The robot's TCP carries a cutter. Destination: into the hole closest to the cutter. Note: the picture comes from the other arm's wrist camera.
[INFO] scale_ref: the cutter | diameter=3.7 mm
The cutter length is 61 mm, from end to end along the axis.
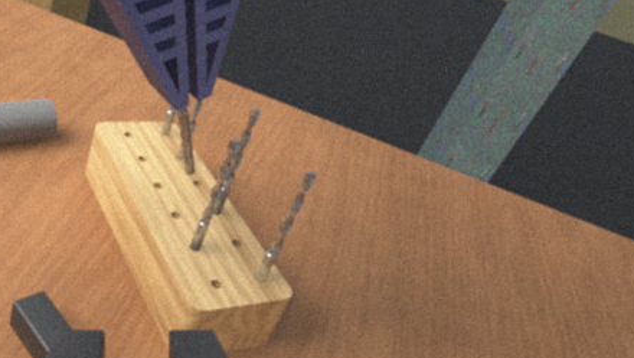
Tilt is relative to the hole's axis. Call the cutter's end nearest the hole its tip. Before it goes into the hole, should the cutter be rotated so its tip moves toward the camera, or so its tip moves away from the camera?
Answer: It should be rotated so its tip moves toward the camera.
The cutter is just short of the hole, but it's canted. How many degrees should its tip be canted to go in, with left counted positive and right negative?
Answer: +18.4°
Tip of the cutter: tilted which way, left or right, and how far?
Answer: 18.4° to the right
